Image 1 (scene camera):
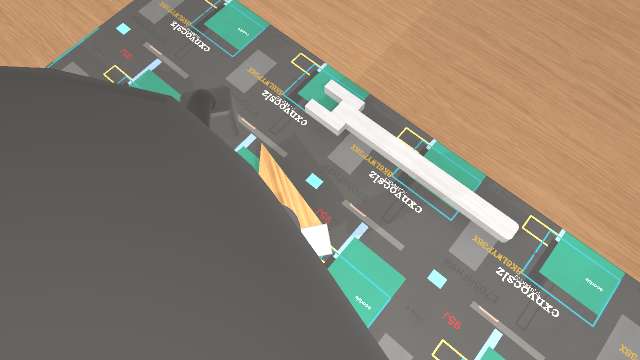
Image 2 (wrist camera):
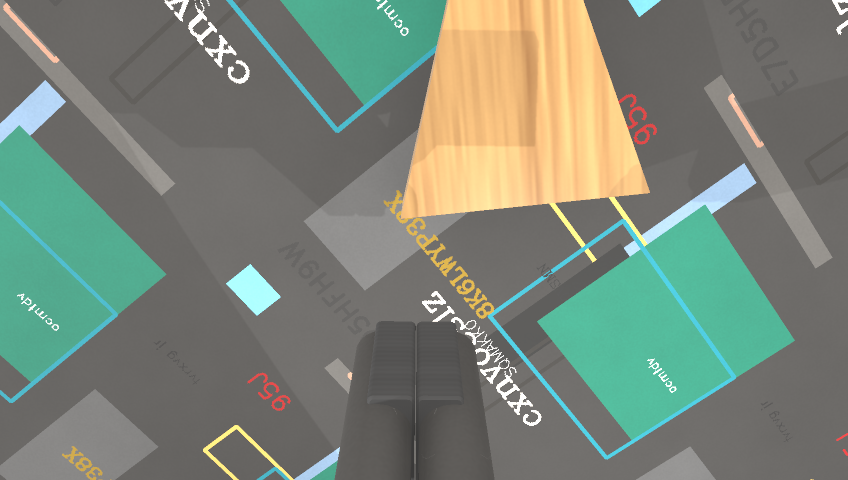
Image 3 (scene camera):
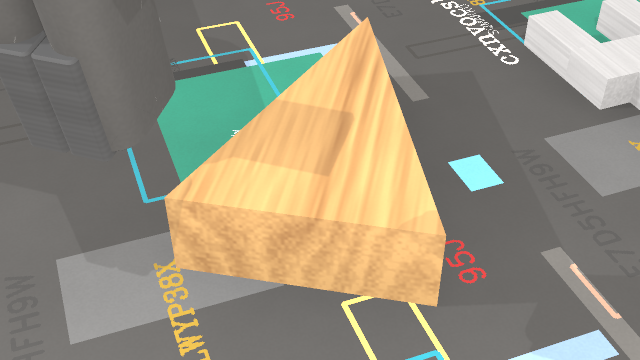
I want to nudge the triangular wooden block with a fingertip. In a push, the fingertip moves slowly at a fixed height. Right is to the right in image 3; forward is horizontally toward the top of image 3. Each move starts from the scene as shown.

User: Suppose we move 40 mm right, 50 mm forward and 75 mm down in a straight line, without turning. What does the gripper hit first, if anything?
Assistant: The triangular wooden block

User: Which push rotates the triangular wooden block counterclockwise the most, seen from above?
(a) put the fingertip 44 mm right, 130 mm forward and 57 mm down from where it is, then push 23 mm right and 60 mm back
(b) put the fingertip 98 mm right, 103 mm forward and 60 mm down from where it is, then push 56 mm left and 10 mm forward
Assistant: (b)

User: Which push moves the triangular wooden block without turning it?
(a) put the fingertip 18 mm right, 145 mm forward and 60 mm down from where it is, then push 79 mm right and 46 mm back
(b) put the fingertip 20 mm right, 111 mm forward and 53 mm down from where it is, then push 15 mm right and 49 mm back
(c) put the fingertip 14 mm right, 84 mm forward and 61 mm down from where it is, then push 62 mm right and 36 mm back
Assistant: (b)
